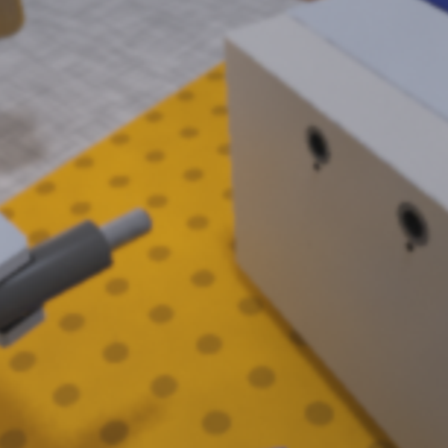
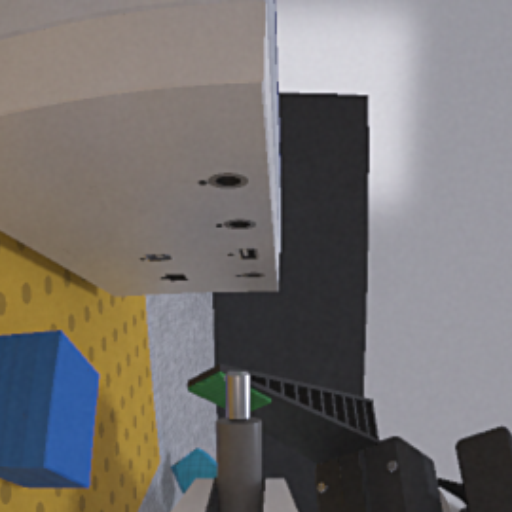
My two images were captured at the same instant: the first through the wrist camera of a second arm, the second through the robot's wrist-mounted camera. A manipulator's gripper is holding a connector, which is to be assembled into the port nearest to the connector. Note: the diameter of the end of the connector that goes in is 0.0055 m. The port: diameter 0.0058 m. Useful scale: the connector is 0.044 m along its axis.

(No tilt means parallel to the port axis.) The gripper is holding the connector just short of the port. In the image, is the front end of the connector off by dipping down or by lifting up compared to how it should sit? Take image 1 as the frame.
up

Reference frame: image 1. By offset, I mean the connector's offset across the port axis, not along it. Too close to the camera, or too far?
Too close.

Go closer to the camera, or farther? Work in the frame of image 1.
Farther.

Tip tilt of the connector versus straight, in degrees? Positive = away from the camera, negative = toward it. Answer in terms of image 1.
+6°

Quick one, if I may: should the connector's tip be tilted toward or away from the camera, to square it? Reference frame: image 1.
Toward
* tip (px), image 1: (146, 218)
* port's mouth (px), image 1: (317, 145)
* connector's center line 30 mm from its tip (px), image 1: (8, 290)
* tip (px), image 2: (237, 371)
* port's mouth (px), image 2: (228, 180)
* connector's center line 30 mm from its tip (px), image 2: (240, 501)
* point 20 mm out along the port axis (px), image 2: (226, 265)
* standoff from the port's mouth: 43 mm
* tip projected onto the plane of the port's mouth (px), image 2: (239, 187)
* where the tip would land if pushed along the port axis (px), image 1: (329, 146)

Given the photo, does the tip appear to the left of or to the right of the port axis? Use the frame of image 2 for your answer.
right

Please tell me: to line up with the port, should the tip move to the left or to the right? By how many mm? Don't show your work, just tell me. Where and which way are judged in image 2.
left, 3 mm
